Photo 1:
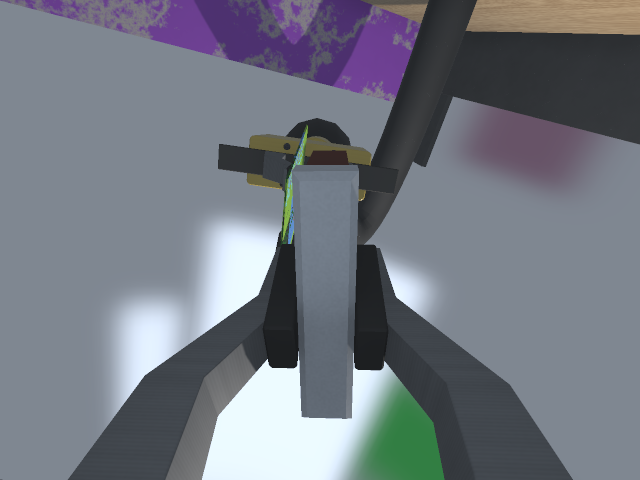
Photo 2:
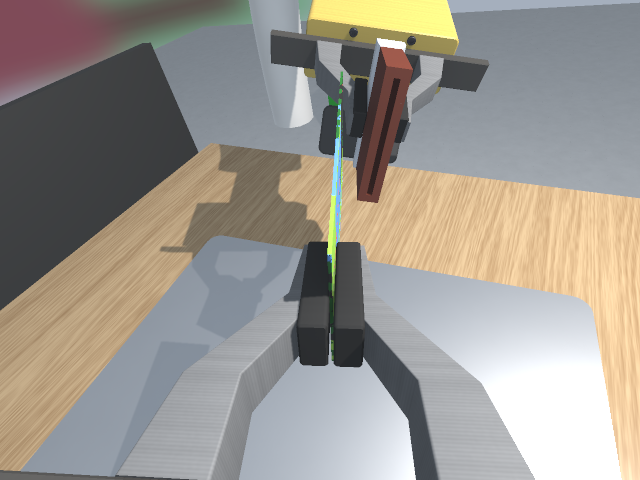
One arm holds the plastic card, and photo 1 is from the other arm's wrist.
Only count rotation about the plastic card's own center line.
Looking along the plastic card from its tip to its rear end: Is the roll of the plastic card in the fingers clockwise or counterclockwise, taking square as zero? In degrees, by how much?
0.1° clockwise
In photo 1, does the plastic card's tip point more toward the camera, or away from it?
Toward
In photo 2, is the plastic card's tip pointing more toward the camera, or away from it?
Away
